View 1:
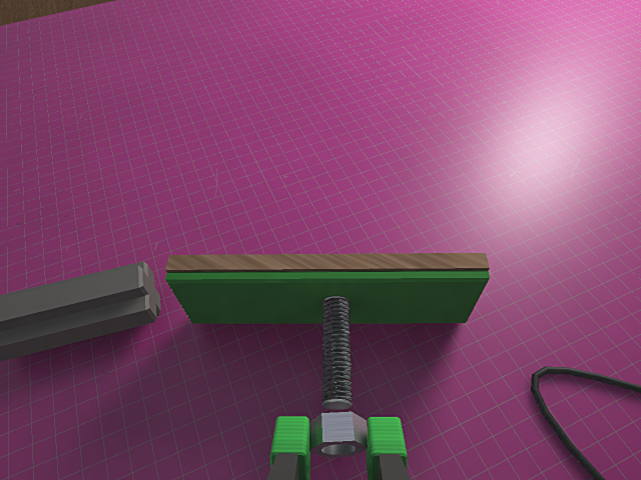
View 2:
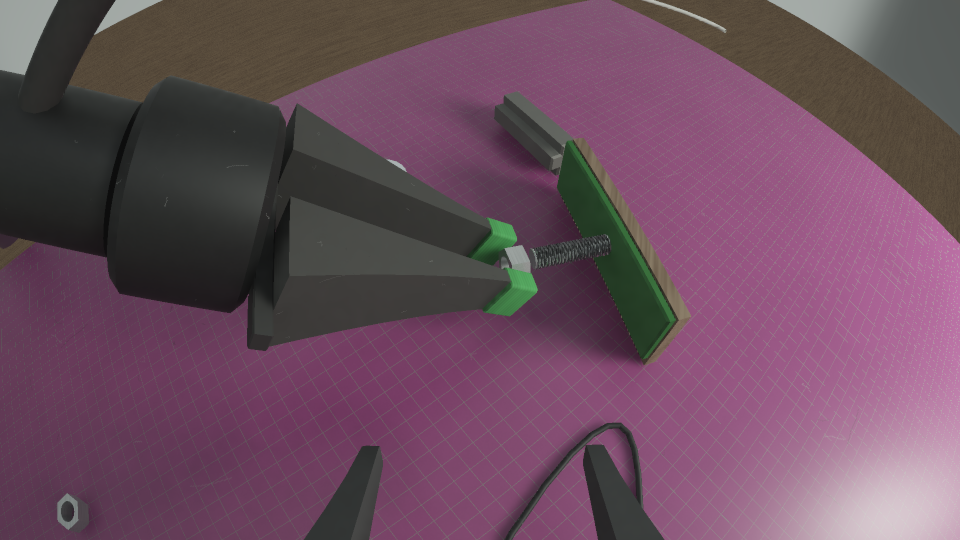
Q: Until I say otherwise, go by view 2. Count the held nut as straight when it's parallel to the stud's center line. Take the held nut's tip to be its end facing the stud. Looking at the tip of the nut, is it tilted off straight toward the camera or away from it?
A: Away

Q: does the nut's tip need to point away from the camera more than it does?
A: no

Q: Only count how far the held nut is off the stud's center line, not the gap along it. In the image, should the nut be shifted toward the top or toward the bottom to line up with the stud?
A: Toward the top

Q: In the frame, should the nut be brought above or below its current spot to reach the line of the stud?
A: Above

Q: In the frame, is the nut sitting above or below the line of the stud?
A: Below

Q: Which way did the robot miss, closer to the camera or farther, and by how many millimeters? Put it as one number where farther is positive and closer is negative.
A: +2 mm
